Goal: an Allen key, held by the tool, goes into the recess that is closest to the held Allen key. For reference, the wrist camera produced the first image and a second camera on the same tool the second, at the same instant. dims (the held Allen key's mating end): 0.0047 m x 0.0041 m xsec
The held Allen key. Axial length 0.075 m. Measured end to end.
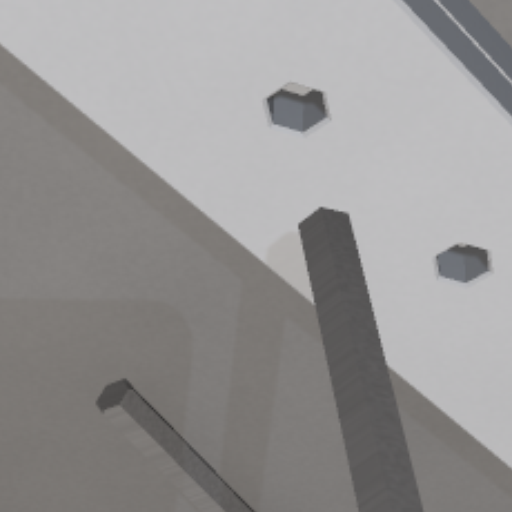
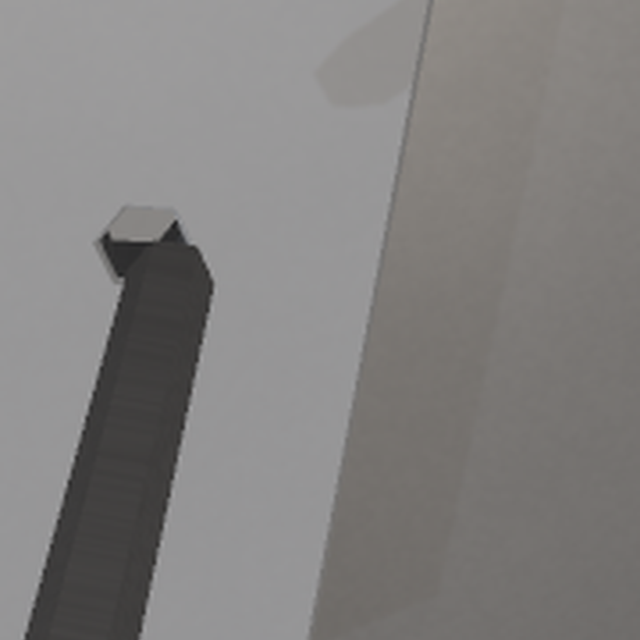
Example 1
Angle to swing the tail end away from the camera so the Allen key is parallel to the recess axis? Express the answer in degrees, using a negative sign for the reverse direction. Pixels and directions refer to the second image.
+3
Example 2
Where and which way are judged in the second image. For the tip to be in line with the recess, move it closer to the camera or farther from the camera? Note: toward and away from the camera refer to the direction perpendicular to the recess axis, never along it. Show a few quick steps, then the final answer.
The second image: tip at (171, 274), recess at (145, 247)
The first image: tip at (325, 228), recess at (297, 110)
Let g be the gap along the axis, d the offset away from the second image's camera, and s the offset to the right in the second image
s ≈ 1.2 mm
In the second image it looks 1.6 mm out along the axis: 0.47 g + 0.88 d - 0.01 s = 1.6
In the first image it looks 9.0 mm out along the axis: 0.64 g - 0.42 d + 0.64 s = 9.0
Solving: g = 10.4 mm, d = -3.7 mm
So: Farther
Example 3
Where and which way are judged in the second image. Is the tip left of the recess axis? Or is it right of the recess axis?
Right
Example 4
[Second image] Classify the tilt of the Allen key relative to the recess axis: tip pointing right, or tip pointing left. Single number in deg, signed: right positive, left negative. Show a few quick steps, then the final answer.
Tip at (171, 274)
30 mm back along its center line: (93, 592)
If it were straight, that would be at (225, 606)
The difference has a component of 128.4 px left
At about 23.36 px/mm, that's 128.4 / 23.36 = 5.5 mm
Its tail end leans asin(5.5 / 30) = 11° that way, so its tip points right
So: +11
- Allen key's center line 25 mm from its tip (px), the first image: (376, 447)
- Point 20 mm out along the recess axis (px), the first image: (293, 287)
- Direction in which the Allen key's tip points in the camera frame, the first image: [-0.17, -0.68, 0.72]
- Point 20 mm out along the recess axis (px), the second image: (171, 430)
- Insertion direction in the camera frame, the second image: [-0.01, -0.43, 0.90]
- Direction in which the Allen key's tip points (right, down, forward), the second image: [0.18, -0.41, 0.89]
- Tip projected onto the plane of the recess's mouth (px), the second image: (157, 186)
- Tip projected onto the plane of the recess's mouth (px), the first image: (325, 140)
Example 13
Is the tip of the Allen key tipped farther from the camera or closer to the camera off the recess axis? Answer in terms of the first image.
Farther
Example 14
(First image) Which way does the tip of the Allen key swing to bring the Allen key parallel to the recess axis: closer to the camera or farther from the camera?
Closer
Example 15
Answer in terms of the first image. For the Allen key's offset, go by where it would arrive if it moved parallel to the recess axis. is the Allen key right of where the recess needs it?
yes
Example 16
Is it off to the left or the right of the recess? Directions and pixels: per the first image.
right
